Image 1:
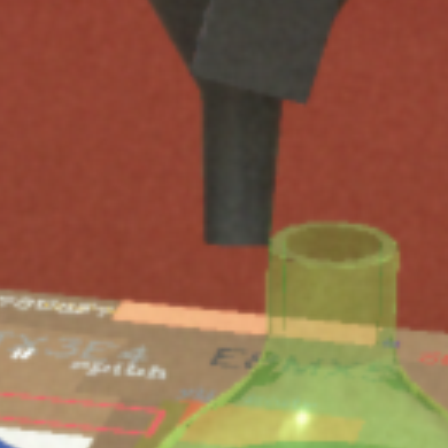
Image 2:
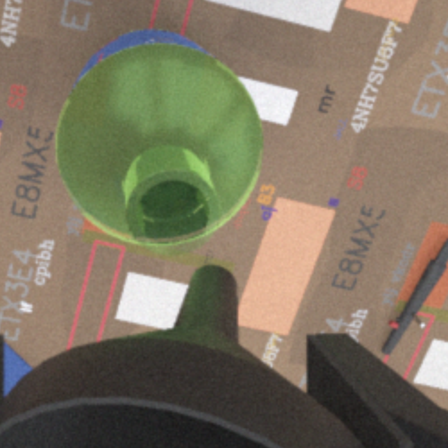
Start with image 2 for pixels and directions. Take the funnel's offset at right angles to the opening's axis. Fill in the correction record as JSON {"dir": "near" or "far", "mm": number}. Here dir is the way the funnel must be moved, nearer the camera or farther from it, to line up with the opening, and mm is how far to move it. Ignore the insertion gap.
{"dir": "near", "mm": 19.9}
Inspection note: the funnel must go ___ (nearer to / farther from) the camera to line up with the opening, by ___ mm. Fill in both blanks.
Nearer to, 19.9 mm
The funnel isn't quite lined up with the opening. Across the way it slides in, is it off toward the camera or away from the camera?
away
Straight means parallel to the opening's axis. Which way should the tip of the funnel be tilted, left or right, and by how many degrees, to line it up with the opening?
Left, 13.7 degrees
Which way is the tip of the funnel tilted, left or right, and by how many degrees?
Right, 13.7 degrees
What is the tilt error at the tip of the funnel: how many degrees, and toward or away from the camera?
5.4° away from the camera
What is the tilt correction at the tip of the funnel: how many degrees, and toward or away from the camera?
5.4° toward the camera
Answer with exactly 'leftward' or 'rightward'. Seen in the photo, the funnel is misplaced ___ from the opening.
rightward
